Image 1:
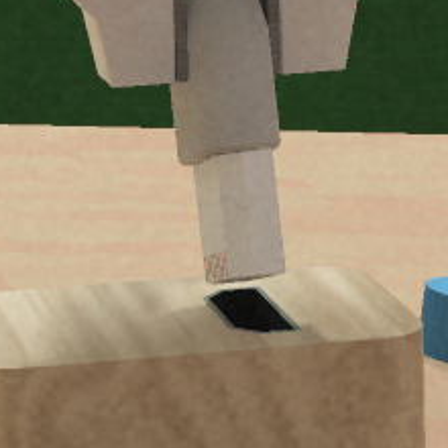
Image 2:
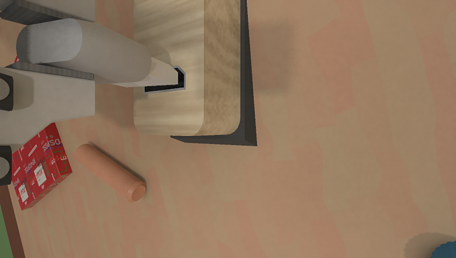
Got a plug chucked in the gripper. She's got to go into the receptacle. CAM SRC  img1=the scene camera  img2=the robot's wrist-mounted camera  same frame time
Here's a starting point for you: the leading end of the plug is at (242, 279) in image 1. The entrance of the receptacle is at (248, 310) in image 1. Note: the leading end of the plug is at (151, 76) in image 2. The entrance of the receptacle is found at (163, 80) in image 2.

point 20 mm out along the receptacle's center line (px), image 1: (244, 174)
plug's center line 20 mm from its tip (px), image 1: (227, 141)
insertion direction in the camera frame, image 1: [0.07, 0.97, 0.22]
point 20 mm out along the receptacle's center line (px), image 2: (115, 71)
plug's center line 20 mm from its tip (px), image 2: (112, 63)
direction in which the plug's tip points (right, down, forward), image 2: [0.33, 0.01, 0.95]
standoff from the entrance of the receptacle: 4.8 mm
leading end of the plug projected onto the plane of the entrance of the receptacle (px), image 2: (161, 78)
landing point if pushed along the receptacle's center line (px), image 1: (243, 312)

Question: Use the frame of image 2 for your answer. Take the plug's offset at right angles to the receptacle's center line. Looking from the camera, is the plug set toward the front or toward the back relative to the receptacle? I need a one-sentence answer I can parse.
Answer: It is set toward the back.

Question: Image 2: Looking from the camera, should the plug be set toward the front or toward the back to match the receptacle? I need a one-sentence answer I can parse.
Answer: It should be set toward the front.

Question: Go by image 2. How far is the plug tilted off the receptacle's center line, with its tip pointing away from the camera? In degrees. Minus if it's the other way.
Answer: 16

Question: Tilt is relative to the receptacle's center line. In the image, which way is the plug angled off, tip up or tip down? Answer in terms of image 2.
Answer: Tip down

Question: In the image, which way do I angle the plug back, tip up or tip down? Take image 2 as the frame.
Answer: Tip up

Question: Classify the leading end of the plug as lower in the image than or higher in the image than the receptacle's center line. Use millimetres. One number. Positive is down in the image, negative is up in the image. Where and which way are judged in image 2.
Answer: -0.6
